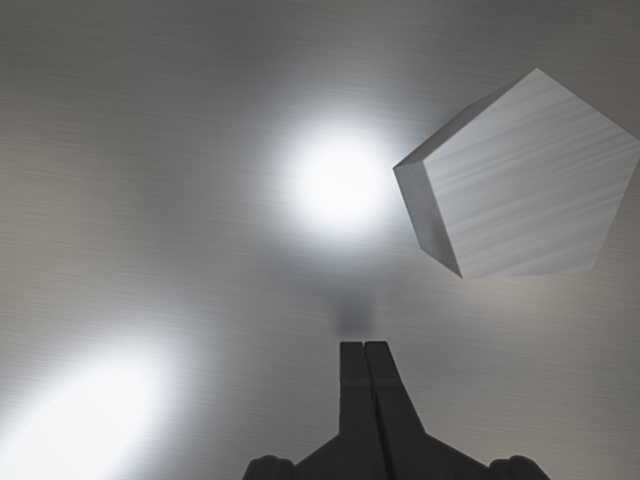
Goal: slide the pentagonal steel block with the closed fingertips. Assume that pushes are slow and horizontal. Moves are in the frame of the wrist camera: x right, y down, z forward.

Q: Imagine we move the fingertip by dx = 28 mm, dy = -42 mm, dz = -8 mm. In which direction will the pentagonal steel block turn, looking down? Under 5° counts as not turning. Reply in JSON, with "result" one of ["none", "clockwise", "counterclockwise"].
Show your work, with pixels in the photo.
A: The push goes from (363, 363) to (464, 227).
In the photo, it goes mostly up.
The center of mass is at (491, 187).
The push's line passes through the center of mass.
Pushing up, through the center of mass, slides it with almost no turn.
Answer: {"result": "none"}

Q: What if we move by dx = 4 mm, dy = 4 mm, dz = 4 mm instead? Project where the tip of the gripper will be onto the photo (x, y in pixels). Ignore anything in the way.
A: (375, 369)

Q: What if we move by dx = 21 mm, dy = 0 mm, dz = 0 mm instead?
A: (430, 363)
